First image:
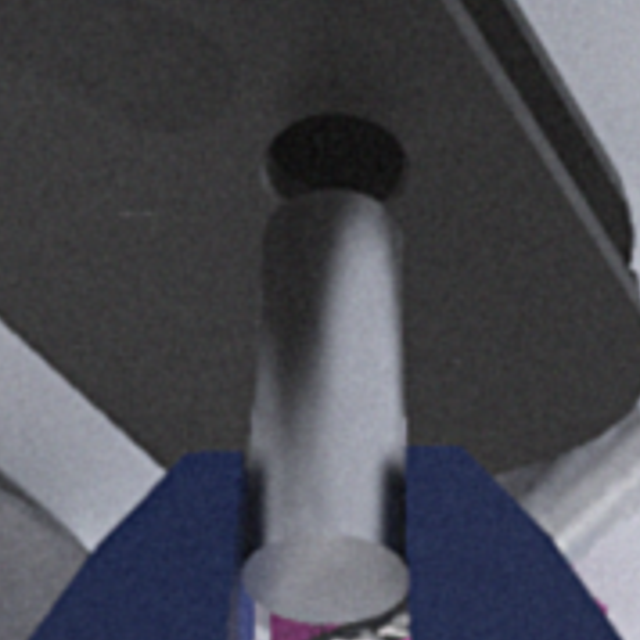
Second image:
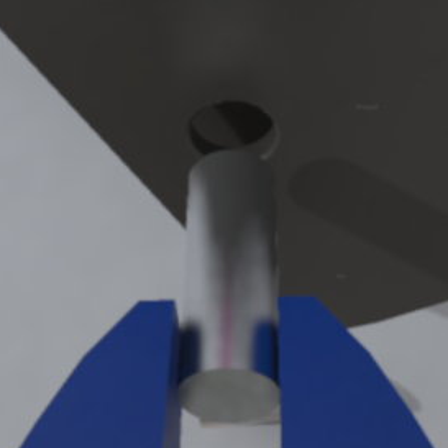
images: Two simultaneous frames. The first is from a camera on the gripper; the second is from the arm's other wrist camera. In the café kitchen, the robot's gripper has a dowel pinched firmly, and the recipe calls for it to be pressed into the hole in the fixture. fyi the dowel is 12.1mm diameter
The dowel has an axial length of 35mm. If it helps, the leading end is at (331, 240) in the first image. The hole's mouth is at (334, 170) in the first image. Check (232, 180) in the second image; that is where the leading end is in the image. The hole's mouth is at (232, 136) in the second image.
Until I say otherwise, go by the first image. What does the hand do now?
It's lined up and straight, so slide it straight in.
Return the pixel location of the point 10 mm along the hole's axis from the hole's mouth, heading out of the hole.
(332, 247)
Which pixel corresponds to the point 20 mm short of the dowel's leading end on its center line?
(328, 418)
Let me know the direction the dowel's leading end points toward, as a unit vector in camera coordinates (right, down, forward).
[0.03, -0.74, 0.67]
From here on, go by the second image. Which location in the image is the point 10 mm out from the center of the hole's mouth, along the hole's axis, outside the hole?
(231, 185)
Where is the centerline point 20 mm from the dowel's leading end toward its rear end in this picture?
(230, 294)
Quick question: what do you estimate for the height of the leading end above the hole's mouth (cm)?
0.91
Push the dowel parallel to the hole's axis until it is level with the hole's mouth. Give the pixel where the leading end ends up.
(233, 136)
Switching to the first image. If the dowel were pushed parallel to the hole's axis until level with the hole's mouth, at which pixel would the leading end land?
(333, 170)
